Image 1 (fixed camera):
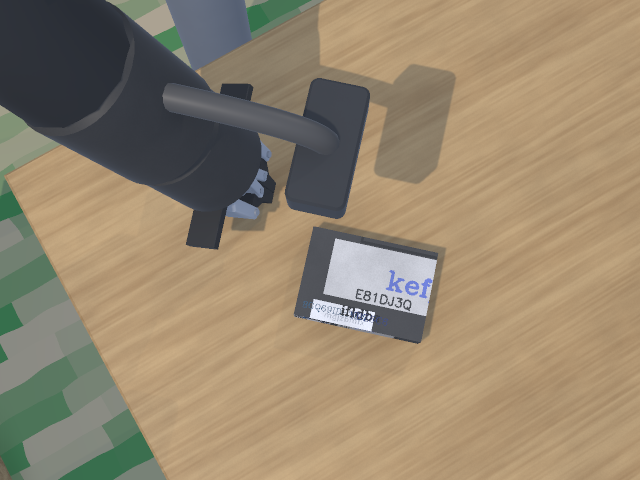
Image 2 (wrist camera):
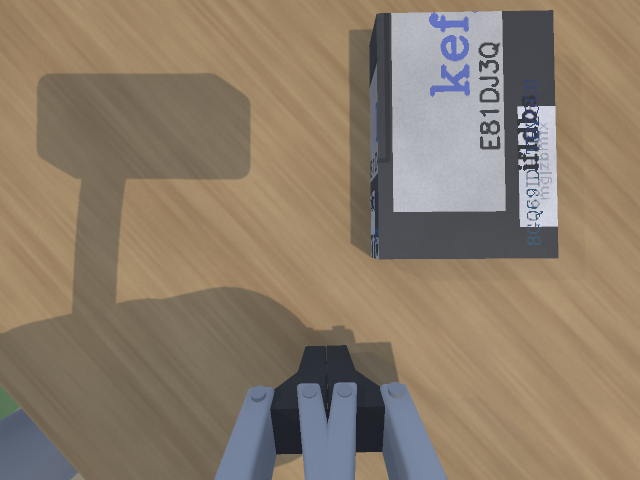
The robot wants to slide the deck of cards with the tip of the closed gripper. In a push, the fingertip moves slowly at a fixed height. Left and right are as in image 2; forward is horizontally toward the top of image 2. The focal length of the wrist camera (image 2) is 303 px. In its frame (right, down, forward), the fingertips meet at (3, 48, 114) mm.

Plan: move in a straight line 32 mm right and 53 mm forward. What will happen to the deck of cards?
It slides along with almost no turn.

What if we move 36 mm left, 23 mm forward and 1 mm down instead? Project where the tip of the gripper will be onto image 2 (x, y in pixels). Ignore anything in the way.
(232, 304)

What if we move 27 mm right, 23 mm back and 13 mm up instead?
(408, 454)
